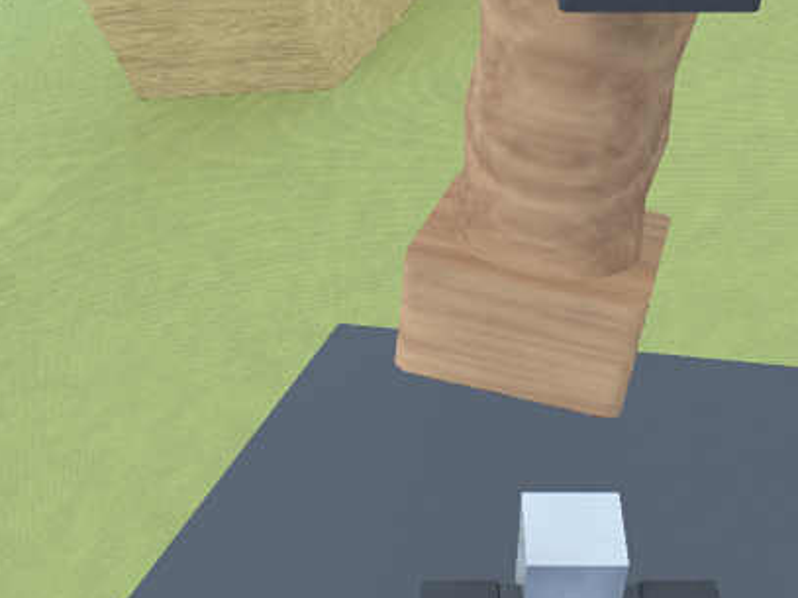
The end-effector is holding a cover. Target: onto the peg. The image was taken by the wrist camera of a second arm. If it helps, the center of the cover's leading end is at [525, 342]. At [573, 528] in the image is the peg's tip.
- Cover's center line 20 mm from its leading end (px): [570, 94]
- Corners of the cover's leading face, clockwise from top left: [446, 273], [645, 318], [618, 423], [390, 370]
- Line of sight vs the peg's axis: 44°
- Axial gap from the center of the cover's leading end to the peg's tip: 22.4 mm
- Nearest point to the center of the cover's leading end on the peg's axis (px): [597, 342]
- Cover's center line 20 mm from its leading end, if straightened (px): [541, 109]
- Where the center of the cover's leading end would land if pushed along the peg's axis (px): [512, 528]
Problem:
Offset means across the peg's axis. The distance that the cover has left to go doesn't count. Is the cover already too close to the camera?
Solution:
Yes
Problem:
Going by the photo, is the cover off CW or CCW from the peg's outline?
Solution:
It's off 15° CW.
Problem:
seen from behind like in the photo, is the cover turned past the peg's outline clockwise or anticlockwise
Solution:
clockwise
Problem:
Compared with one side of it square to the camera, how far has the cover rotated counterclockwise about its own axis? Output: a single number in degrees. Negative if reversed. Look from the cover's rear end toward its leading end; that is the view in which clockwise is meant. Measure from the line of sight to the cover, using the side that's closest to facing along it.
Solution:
-6
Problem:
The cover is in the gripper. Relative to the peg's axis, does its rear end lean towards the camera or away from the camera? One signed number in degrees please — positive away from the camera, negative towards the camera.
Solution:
9
